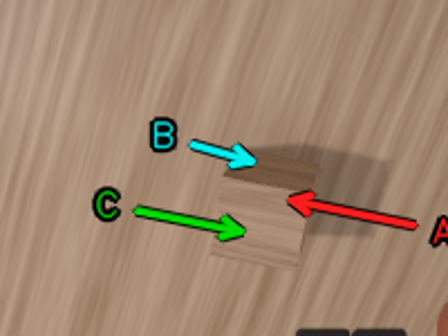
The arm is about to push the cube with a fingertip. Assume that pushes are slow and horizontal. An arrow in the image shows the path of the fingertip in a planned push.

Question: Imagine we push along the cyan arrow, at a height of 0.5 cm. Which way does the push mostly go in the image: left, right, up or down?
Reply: right

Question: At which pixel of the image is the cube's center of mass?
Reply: (267, 207)

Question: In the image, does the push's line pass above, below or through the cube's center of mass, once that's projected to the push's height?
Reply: Above it

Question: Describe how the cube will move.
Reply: It slides, and turns clockwise by about 35° (seen from above).
